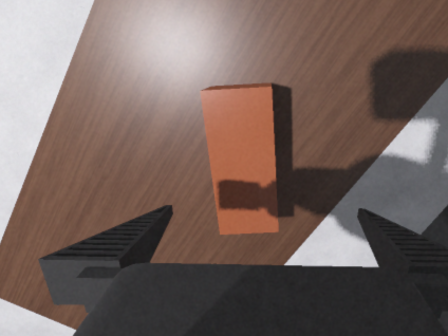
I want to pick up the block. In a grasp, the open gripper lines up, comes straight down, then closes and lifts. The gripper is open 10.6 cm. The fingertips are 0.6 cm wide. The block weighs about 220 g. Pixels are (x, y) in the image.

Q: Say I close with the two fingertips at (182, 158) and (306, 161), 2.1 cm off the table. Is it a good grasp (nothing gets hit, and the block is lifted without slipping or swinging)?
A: Yes
